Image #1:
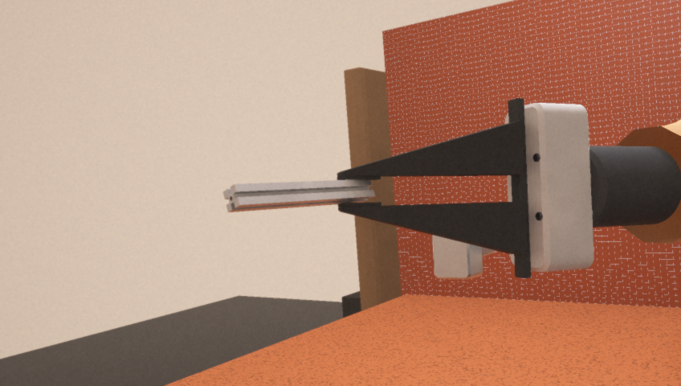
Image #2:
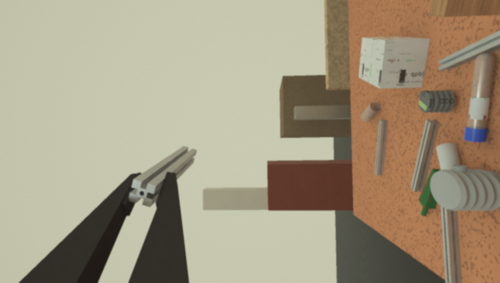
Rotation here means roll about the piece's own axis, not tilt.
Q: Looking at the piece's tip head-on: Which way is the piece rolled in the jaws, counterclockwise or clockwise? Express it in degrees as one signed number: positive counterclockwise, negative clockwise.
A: 18
